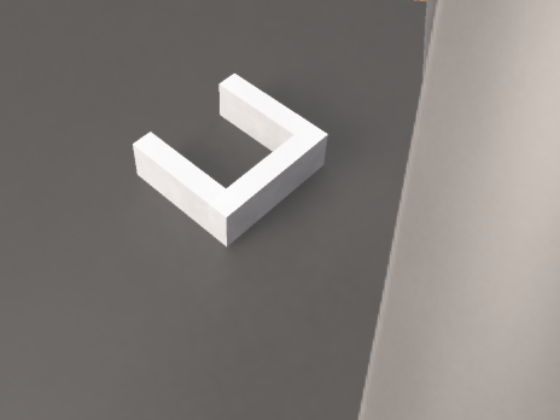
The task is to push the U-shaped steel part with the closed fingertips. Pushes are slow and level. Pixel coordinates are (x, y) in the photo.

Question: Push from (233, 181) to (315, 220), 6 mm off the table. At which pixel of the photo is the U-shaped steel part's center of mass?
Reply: (241, 162)

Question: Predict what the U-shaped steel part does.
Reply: It slides, and turns counterclockwise by about 15° (seen from above).
